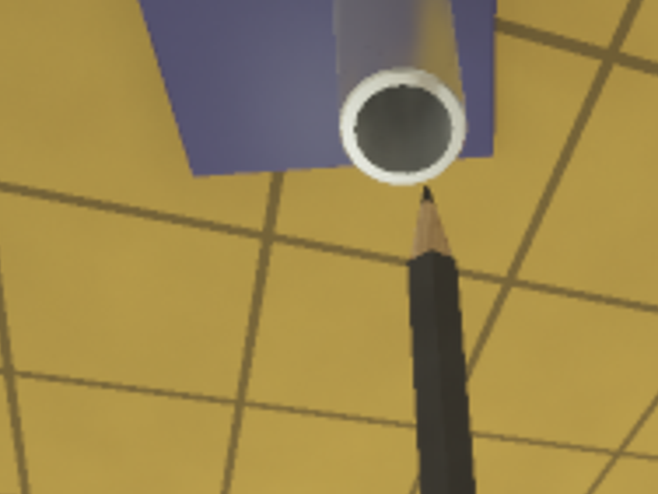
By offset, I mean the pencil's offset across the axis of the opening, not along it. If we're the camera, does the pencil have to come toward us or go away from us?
toward us
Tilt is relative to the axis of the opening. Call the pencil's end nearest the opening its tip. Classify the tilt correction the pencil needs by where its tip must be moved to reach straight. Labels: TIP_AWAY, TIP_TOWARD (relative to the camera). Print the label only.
TIP_AWAY
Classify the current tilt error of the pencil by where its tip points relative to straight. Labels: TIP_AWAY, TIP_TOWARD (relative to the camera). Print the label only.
TIP_TOWARD
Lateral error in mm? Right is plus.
3 mm
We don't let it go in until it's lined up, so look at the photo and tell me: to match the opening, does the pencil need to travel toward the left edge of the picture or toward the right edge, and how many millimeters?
Toward the left edge, 3 mm
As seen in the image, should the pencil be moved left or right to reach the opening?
Left
